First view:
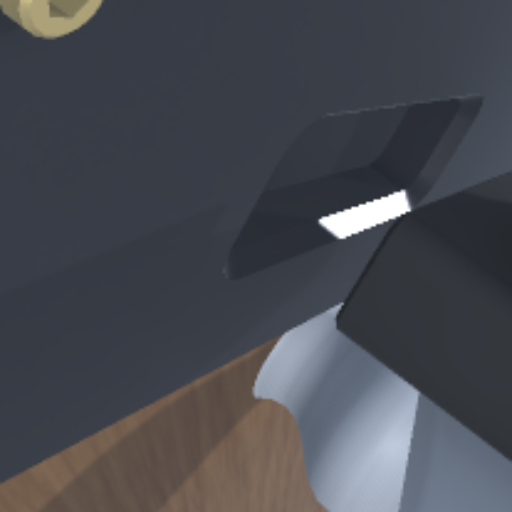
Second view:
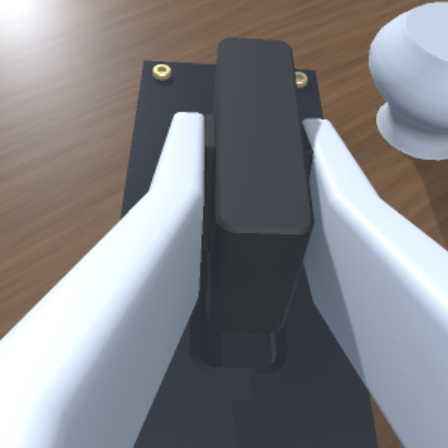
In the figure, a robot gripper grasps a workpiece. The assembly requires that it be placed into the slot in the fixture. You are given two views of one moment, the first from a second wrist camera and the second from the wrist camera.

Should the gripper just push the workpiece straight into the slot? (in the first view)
Yes. It's lined up and straight, so slide it straight in.
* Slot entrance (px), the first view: (376, 173)
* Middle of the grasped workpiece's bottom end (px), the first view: (449, 229)
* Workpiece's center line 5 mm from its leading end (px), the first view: (486, 256)
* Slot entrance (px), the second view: (237, 259)
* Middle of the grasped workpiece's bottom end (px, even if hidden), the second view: (242, 230)
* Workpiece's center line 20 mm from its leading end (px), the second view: (253, 162)
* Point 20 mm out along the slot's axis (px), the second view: (246, 200)
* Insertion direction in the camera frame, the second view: [-0.08, 0.67, 0.74]
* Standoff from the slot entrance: 0.010 m
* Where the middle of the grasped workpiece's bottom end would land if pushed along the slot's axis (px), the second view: (238, 259)
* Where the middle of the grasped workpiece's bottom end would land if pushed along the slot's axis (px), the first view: (375, 175)
